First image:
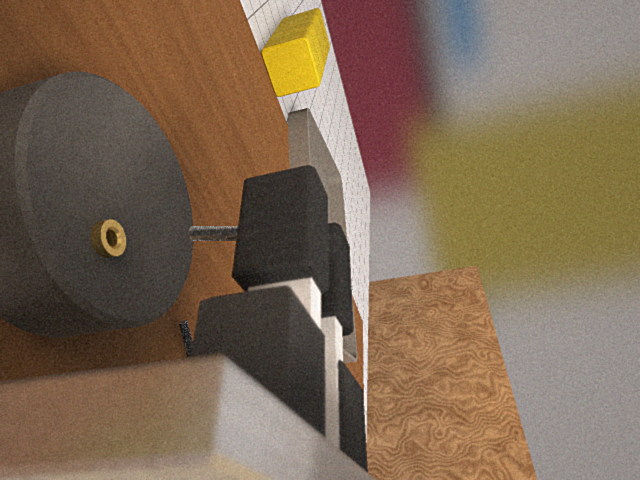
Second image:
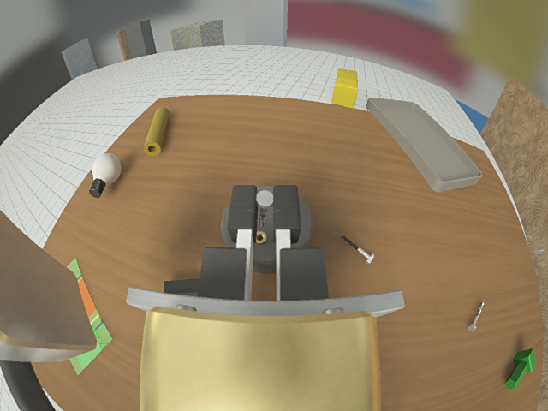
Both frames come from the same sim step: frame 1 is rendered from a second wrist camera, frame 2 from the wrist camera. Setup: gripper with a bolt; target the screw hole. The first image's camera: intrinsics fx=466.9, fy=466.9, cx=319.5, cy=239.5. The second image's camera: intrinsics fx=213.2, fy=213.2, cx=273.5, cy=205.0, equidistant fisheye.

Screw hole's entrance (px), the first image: [113, 237]
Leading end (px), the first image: [192, 233]
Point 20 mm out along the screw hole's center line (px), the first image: [201, 219]
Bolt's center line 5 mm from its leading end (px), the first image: [215, 233]
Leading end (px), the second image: [261, 223]
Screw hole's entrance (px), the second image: [259, 237]
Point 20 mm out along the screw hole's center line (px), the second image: [257, 218]
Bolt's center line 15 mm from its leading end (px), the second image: [263, 210]
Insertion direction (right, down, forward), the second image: [0.00, 0.59, 0.81]
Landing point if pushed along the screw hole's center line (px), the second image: [263, 238]
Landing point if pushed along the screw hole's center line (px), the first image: [118, 247]

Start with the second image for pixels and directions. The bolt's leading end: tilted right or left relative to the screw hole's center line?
Left

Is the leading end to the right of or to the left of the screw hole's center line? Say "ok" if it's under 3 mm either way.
ok

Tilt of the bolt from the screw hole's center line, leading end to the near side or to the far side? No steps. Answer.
Far side

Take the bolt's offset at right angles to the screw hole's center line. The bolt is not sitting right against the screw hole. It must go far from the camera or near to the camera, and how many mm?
Far from the camera, by 1.4 mm.

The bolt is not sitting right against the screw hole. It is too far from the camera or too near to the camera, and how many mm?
Too near to the camera, by 1.4 mm.

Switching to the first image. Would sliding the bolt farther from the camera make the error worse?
Yes

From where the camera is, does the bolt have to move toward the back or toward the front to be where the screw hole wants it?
front
